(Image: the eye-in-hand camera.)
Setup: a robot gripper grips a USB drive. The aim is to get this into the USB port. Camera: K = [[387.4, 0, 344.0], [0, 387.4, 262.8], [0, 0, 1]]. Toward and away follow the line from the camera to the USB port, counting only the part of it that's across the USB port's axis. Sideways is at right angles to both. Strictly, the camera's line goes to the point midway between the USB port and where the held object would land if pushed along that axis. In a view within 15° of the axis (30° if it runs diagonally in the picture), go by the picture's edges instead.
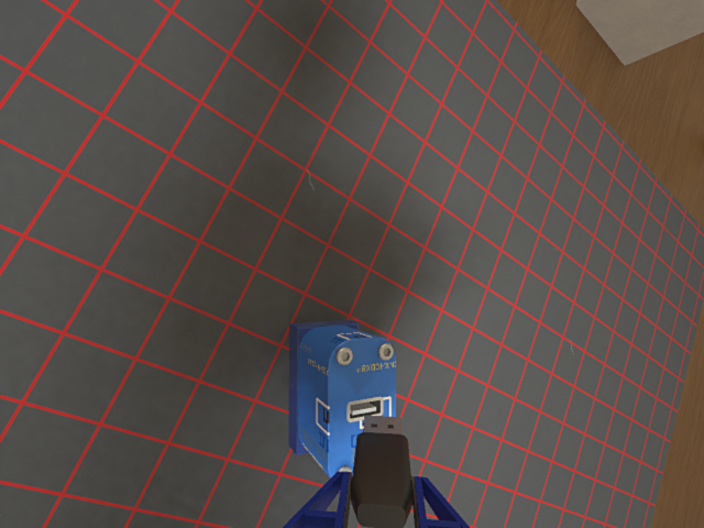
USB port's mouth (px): [365, 409]
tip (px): [382, 421]
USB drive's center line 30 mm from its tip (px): [381, 491]
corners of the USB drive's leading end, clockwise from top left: [364, 414], [400, 416], [400, 428], [364, 426]
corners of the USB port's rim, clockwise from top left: [350, 405], [380, 399], [380, 413], [349, 419]
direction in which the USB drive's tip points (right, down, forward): [0.10, -0.20, 0.97]
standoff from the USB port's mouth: 10.0 mm
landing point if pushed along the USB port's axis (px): [367, 411]
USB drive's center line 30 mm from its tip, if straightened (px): [442, 462]

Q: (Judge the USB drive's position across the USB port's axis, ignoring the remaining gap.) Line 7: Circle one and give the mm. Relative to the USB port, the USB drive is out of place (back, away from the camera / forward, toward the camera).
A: Back, away from the camera, 1.3 mm

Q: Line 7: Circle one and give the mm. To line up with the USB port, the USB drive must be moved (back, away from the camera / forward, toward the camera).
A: Forward, toward the camera, 1.3 mm

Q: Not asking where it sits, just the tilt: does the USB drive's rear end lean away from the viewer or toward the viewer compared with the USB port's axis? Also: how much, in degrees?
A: toward, 19.4 degrees

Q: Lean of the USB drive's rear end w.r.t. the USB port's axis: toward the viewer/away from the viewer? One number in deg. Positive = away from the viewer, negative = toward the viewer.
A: -19.4

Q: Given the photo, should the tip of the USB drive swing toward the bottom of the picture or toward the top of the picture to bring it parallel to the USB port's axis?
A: down
